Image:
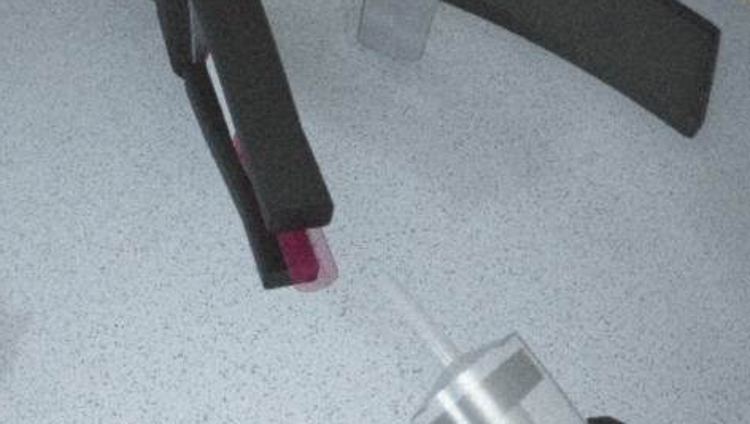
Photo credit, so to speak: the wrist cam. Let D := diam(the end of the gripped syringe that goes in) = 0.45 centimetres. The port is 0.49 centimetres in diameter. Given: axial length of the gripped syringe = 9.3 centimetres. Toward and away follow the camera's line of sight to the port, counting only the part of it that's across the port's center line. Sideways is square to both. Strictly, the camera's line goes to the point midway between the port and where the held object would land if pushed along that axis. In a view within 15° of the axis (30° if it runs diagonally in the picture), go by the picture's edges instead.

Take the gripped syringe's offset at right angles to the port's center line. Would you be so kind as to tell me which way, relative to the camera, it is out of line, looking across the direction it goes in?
Toward the camera

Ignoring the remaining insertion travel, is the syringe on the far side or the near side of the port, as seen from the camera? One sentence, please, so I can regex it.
It is on the near side.

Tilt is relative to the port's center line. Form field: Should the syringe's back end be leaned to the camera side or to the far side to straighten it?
The back end should be leaned 8.6° to the camera side.

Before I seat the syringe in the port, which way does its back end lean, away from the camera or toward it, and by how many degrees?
Away from the camera, by 8.6 degrees.

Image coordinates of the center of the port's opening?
(316, 280)

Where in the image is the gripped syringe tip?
(381, 278)

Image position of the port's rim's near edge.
(314, 276)

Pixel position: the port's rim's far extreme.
(318, 284)

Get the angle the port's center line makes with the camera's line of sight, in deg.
60.8°

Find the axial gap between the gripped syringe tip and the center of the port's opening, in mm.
22 mm

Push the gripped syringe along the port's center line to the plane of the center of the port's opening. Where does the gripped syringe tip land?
(341, 186)
